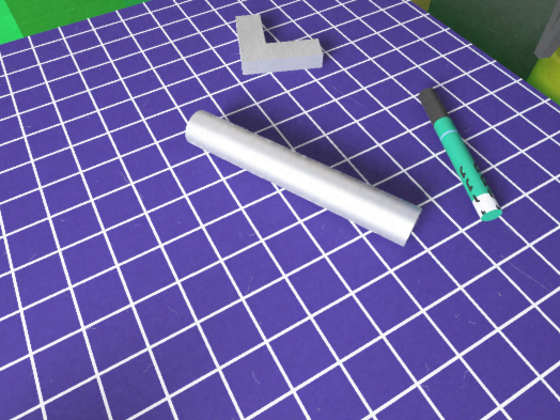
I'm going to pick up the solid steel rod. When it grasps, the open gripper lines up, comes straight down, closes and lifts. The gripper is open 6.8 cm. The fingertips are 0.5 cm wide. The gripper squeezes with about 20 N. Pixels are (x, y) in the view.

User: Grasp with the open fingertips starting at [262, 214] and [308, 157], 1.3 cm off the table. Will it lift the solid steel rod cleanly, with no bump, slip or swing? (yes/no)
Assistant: yes
